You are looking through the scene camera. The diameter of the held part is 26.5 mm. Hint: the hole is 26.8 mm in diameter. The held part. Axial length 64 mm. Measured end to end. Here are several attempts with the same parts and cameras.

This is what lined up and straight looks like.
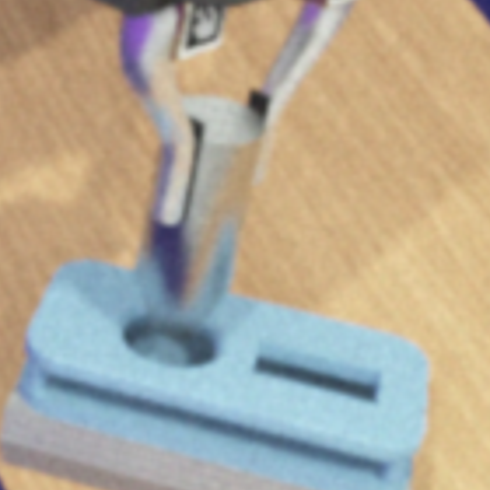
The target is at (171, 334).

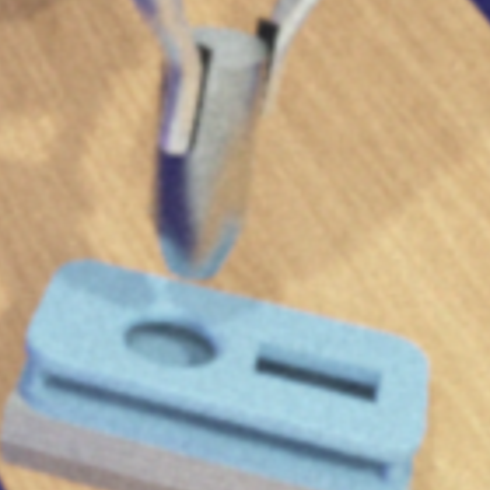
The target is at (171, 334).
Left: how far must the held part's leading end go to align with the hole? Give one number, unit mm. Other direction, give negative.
2
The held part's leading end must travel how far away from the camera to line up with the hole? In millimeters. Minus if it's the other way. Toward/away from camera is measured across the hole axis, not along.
1
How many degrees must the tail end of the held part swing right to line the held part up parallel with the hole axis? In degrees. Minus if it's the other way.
5
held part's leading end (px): (192, 267)
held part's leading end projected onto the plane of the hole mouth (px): (177, 338)

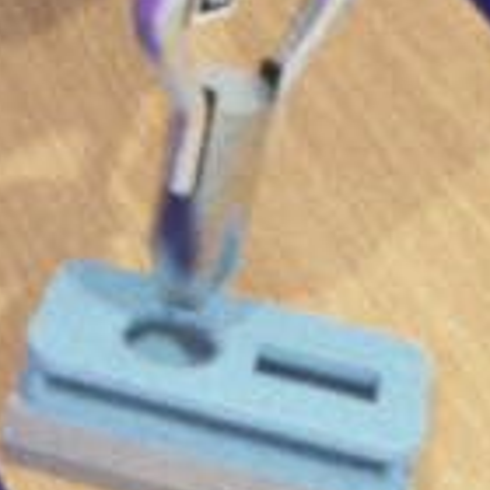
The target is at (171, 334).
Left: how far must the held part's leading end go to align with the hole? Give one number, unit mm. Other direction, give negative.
1
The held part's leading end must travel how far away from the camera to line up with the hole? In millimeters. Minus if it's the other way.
-2
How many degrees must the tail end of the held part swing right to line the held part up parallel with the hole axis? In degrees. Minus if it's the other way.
0
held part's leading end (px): (184, 296)
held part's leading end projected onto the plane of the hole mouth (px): (177, 331)

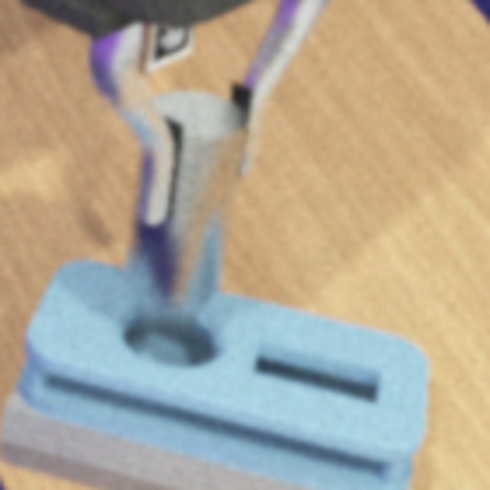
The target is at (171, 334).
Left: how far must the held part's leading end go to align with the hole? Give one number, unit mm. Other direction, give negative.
-2
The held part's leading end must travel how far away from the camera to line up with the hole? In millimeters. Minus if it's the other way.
-1
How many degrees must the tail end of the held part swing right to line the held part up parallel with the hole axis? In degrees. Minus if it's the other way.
3
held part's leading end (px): (166, 320)
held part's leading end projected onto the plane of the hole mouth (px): (164, 332)

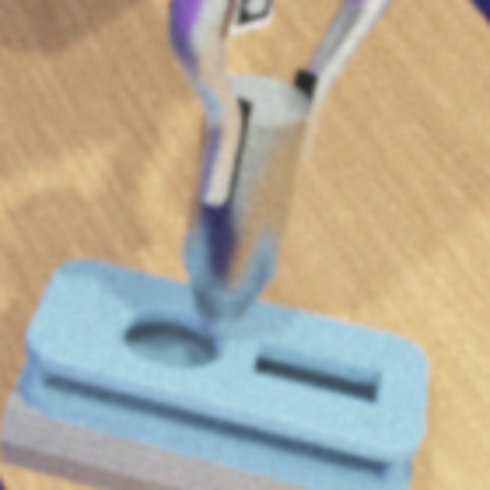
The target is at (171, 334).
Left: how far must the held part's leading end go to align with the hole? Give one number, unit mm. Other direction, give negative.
12
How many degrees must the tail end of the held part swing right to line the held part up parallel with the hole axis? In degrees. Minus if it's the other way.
2
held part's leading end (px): (221, 305)
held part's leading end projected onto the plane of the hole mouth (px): (214, 340)

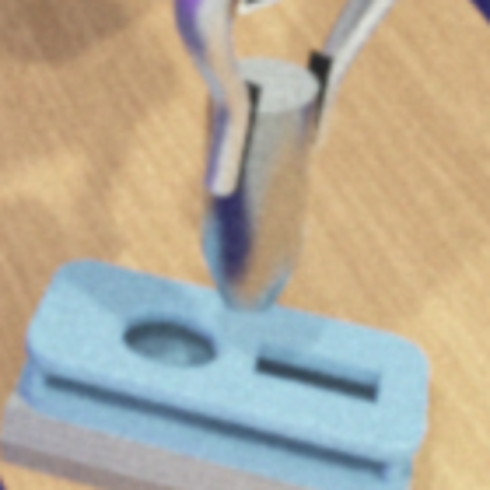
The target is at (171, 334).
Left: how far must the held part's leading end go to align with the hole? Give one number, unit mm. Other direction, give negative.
18
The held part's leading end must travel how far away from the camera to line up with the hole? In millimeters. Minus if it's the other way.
10
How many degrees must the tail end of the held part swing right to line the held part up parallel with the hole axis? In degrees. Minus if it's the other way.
7
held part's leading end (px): (248, 297)
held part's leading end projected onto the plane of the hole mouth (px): (231, 370)

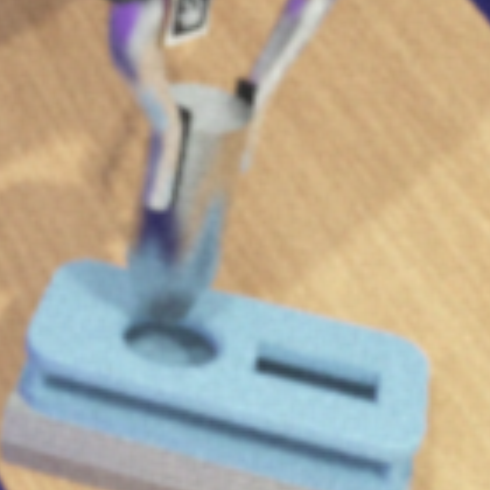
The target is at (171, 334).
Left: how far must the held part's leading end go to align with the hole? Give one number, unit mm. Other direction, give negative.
-4
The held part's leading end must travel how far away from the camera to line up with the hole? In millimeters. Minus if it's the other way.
-8
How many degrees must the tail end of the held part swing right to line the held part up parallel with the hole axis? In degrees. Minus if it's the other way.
0
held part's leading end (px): (162, 308)
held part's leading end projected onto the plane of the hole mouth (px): (161, 315)

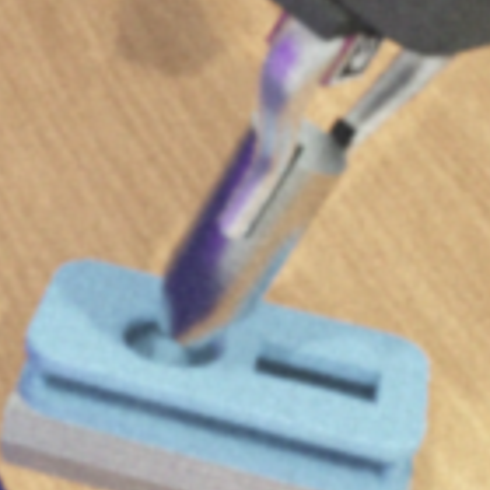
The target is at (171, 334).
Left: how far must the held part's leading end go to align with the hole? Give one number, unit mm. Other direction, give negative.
2
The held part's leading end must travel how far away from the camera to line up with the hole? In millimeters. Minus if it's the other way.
15
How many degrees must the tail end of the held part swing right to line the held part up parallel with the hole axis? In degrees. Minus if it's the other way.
-17
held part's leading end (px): (181, 328)
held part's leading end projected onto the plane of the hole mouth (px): (174, 367)
